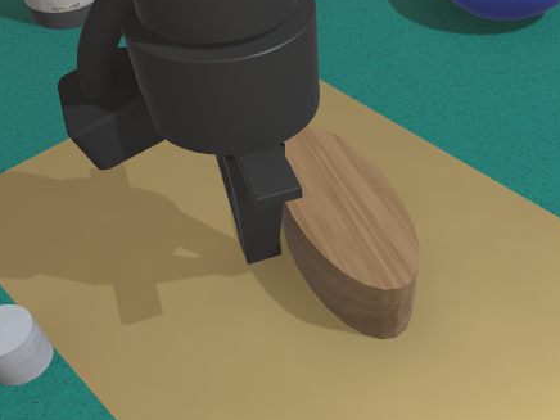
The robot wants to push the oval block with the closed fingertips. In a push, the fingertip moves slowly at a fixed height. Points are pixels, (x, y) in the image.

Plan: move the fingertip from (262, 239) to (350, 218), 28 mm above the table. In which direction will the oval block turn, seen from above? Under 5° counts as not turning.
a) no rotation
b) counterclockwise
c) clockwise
a
